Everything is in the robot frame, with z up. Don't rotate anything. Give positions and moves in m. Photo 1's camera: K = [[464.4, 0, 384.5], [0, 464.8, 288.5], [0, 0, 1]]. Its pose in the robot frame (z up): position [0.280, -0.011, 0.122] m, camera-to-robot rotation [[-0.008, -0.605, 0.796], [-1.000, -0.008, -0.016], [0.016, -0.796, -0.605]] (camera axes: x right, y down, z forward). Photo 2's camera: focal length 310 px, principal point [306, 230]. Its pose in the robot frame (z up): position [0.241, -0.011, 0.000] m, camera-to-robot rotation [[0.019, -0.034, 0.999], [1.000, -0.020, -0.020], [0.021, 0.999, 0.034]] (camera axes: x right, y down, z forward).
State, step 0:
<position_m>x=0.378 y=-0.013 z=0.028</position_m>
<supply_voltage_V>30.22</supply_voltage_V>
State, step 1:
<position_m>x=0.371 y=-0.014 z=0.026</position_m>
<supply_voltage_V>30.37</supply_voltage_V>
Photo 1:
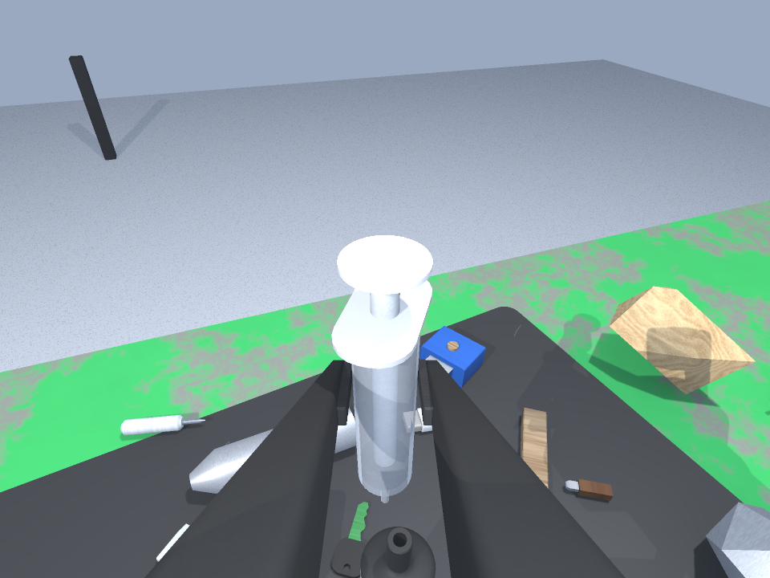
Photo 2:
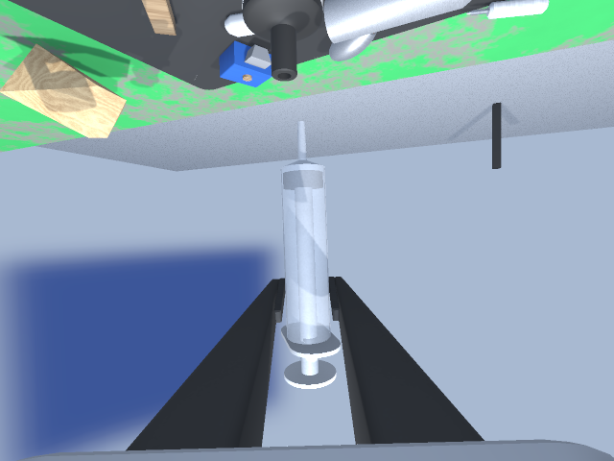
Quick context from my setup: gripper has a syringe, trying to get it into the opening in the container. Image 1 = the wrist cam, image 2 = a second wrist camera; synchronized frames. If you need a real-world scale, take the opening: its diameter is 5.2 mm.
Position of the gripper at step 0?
x=0.378 y=-0.013 z=0.028
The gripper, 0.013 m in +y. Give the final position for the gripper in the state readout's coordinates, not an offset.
x=0.371 y=-0.001 z=0.026
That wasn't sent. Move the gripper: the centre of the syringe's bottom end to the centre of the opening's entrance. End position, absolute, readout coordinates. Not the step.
x=0.364 y=-0.020 z=0.011
